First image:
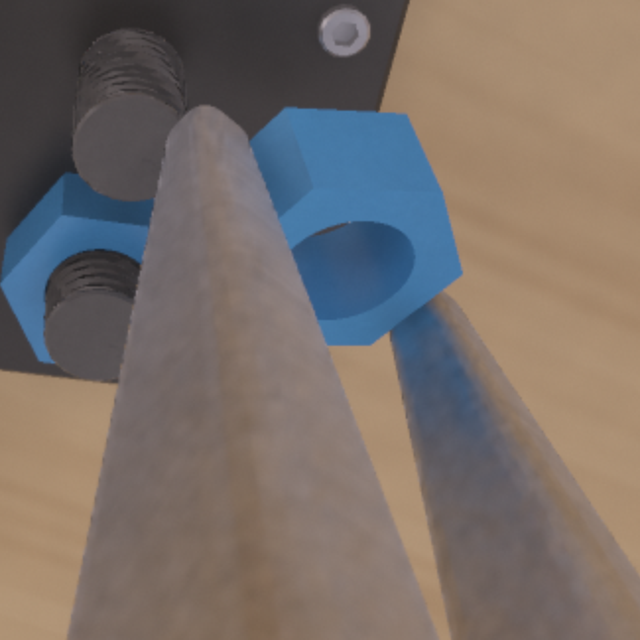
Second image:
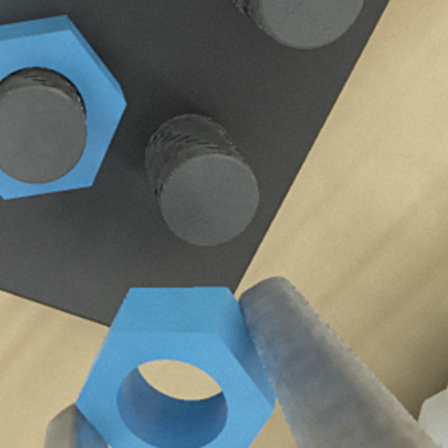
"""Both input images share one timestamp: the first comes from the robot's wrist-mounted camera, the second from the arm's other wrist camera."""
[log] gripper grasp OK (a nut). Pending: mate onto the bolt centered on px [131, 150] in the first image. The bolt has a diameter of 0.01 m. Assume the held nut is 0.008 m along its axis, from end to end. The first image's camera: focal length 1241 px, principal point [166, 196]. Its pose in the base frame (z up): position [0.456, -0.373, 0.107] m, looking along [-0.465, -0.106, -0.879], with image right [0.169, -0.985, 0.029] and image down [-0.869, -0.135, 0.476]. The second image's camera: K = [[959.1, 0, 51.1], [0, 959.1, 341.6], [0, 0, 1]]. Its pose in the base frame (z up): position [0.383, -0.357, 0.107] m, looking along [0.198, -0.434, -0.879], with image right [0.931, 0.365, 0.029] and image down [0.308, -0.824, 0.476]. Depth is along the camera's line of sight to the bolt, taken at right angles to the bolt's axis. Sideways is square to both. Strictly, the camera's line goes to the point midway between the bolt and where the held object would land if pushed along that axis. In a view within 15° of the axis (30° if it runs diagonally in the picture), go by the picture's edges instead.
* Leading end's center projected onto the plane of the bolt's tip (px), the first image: [303, 147]
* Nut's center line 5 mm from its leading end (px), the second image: [177, 385]
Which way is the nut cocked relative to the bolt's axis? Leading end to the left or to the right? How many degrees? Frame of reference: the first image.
Left, 5°
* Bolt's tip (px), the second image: [210, 202]
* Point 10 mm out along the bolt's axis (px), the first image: [132, 211]
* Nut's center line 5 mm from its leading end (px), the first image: [331, 237]
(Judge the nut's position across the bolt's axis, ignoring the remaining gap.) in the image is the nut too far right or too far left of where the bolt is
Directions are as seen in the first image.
too far right
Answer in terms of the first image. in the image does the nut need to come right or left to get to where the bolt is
left
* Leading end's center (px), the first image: [315, 189]
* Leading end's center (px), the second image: [185, 357]
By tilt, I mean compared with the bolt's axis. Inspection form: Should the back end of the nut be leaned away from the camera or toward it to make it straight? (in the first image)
The back end should be leaned 17° toward the camera.
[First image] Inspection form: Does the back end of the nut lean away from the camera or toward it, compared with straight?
The back end leans 17° away from the camera.
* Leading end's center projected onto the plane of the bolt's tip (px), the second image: [175, 323]
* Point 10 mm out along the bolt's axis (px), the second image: [230, 240]
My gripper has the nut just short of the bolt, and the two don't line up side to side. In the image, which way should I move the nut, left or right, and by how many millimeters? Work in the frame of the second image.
Right, 7.8 mm
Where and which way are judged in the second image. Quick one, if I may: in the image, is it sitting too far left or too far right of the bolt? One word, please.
left
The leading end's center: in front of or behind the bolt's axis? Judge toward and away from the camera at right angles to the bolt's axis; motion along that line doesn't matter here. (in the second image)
Behind
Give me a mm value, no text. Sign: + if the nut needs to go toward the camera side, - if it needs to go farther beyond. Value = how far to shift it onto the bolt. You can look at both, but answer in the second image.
11.4
